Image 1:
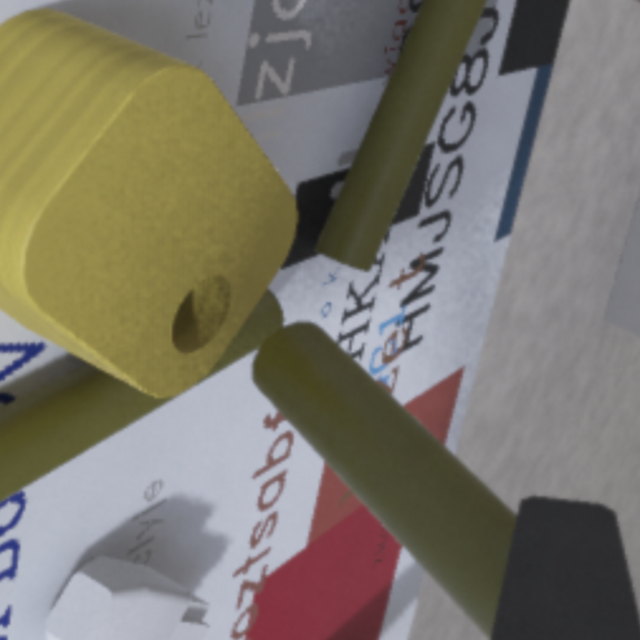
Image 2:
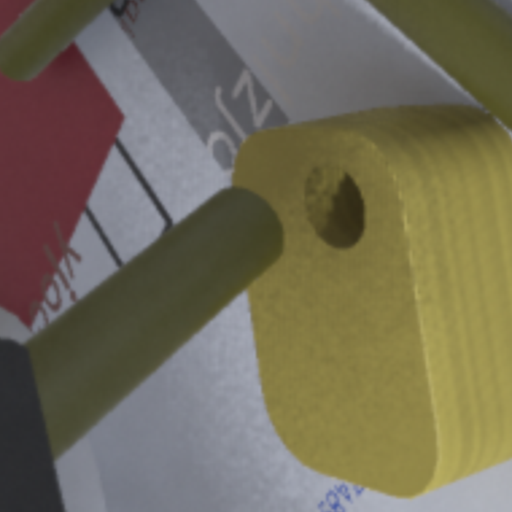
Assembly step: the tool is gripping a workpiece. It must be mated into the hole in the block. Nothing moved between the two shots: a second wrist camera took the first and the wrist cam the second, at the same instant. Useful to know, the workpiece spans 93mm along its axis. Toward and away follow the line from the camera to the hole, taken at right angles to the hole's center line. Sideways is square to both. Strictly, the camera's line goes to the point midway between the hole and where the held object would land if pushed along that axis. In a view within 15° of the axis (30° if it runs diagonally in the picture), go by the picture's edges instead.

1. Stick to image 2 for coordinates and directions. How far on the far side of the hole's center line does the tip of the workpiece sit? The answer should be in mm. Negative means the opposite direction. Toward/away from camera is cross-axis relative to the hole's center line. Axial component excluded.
0

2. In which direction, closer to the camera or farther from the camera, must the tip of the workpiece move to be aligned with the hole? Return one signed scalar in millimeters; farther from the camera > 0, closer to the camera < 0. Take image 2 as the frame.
0

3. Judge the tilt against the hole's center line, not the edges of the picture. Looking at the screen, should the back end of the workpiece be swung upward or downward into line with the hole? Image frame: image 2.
upward

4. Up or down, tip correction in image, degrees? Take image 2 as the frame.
Down 17.2°

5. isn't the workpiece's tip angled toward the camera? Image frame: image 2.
no
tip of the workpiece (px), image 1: (290, 358)
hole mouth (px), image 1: (202, 314)
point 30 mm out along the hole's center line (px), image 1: (369, 397)
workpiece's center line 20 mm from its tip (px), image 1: (366, 436)
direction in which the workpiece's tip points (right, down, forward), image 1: [-0.66, -0.41, 0.63]
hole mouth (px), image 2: (334, 206)
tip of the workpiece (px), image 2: (245, 227)
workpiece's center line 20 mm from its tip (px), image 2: (162, 296)
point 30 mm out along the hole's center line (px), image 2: (163, 247)
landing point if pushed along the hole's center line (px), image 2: (334, 206)
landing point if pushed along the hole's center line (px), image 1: (202, 314)
